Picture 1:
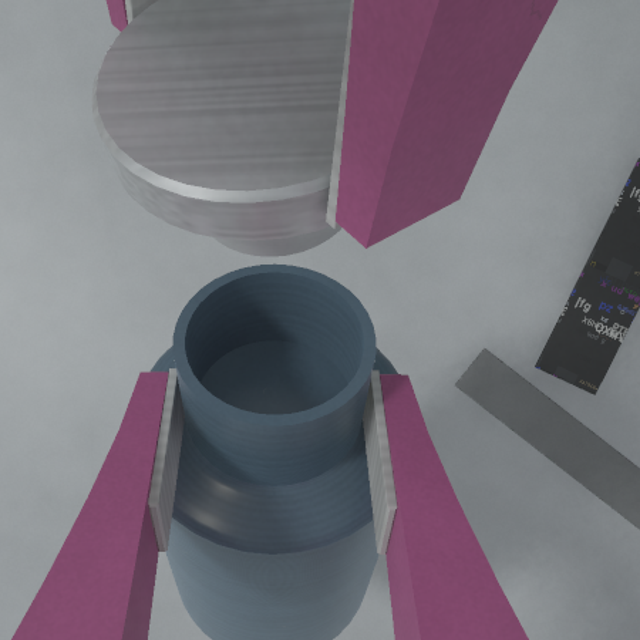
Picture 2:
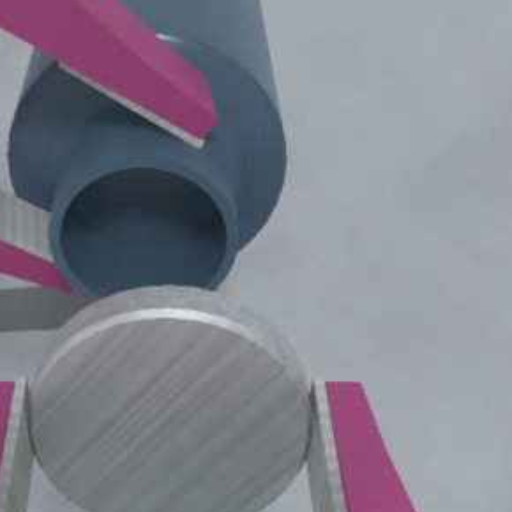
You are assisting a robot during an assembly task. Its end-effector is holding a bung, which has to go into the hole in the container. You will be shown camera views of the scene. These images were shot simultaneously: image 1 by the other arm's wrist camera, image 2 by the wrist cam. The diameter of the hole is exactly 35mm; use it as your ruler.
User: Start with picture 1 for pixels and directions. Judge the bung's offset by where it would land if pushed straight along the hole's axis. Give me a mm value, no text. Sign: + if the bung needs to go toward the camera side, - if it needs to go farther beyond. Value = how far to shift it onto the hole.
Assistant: 7.8
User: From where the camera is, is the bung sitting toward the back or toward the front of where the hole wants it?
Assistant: back
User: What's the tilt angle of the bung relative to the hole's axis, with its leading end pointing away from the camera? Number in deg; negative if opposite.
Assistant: 6
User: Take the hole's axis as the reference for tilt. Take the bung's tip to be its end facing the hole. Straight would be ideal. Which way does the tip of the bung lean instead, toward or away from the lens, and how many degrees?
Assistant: Away from the lens, 6°
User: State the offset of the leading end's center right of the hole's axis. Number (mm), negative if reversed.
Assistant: 0.0
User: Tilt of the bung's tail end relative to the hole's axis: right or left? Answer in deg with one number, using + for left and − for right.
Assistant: 6
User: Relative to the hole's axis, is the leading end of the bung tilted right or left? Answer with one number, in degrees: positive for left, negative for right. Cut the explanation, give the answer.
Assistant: -6
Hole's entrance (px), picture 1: (274, 338)
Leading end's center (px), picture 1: (276, 190)
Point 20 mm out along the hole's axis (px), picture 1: (275, 266)
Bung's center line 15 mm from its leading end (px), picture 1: (266, 119)
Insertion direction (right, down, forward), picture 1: [0.00, 0.58, 0.82]
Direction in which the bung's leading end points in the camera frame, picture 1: [0.10, 0.48, 0.87]
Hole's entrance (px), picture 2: (143, 242)
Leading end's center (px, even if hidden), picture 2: (172, 354)
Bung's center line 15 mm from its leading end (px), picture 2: (170, 402)
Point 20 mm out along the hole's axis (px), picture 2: (140, 302)
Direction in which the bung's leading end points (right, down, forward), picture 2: [0.04, -0.58, 0.81]
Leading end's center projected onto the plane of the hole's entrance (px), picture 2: (173, 260)
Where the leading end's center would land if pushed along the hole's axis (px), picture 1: (275, 307)
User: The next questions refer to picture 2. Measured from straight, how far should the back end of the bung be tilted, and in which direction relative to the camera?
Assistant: 8°, away from the camera
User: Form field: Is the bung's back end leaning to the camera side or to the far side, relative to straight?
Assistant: The back end leans 8° to the camera side.
